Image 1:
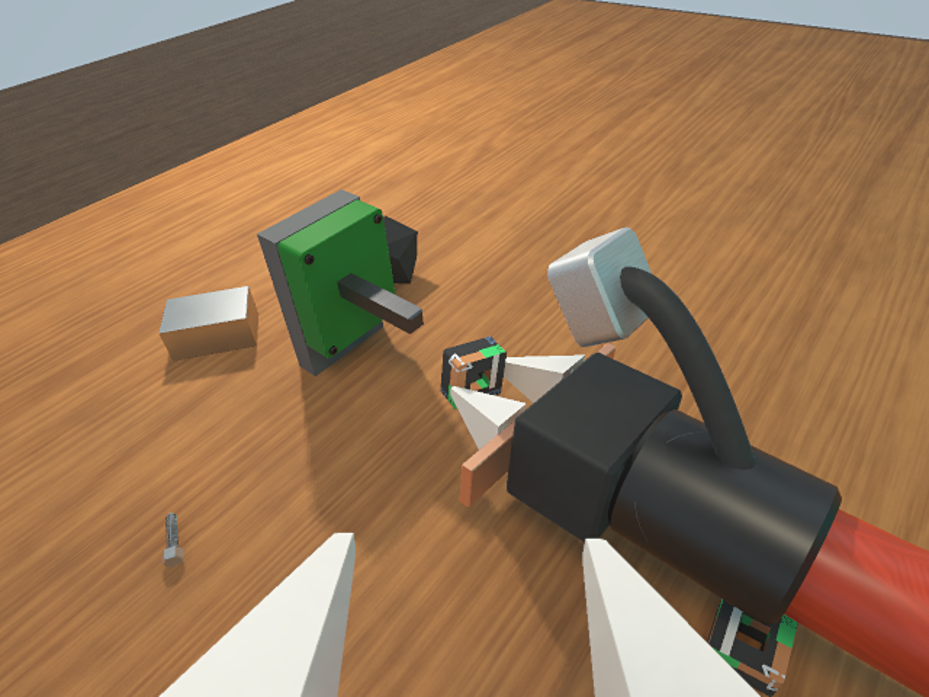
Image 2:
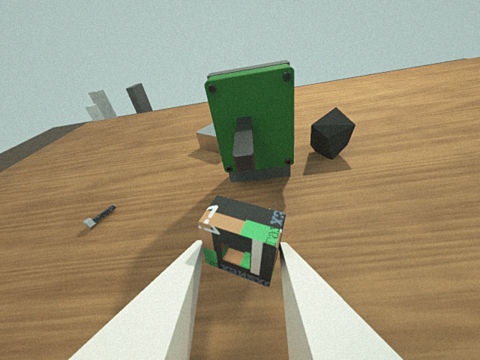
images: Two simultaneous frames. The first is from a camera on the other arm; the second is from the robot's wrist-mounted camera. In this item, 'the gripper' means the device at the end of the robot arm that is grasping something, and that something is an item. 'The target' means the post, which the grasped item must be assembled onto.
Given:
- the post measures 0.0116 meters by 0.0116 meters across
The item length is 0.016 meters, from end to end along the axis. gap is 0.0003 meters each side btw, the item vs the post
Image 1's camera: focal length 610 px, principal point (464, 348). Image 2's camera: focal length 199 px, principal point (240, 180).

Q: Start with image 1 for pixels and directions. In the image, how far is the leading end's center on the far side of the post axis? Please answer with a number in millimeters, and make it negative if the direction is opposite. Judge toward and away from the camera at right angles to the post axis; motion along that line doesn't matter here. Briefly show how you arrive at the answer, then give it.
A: Image 1: leading end at (465, 364), post at (417, 322)
Image 2: leading end at (248, 226), post at (244, 163)
Let g be the gap along the axis, d the offset away from image 1's camera, and s the offset downward in image 1
s ≈ 8.1 mm
In image 1 it looks 34.4 mm out along the axis: 0.82 g + 0.58 d - 0.01 s = 34.4
In image 2 it looks 2.1 mm across the axis (right is positive): 0.73 d - 0.68 s = 2.1
Solving: g = 34.7 mm, d = 10.4 mm
So: 10.4
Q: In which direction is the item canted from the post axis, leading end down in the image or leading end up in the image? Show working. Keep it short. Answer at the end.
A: Leading end at (465, 364)
10 mm back along its center line: (474, 374)
If it were straight, that would be at (479, 371)
The difference has a component of 4.7 px down in the image
At about 1.83 px/mm, that's 4.7 / 1.83 = 2.6 mm
Its back end leans asin(2.6 / 10) = 15° that way, so its leading end points up in the image
So: up
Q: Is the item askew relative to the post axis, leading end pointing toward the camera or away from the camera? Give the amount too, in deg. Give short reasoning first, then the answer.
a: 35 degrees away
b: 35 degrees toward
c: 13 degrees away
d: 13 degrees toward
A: Leading end at (465, 364)
10 mm back along its center line: (474, 374)
If it were straight, that would be at (479, 371)
The difference has a component of 1.9 px toward the camera
At about 0.86 px/mm, that's 1.9 / 0.86 = 2.2 mm
Its back end leans asin(2.2 / 10) = 13° that way, so its leading end points away from the camera
So: c
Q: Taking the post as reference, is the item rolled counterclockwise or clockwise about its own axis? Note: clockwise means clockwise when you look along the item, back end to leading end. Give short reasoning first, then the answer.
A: Across its leading end, its midline runs from (441, 371) to (488, 357)
Matched to the post, that would run from (441, 374) to (488, 353)
So it's rolled about 9° clockwise
So: clockwise
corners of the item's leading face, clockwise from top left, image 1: (443, 349), (491, 335), (485, 377), (439, 392)
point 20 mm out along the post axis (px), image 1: (443, 336)
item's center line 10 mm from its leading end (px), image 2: (240, 244)
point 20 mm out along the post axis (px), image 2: (244, 184)
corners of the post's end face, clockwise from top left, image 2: (235, 156), (251, 154), (253, 168), (237, 170)
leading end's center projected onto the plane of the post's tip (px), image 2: (247, 181)
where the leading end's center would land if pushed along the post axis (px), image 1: (420, 339)
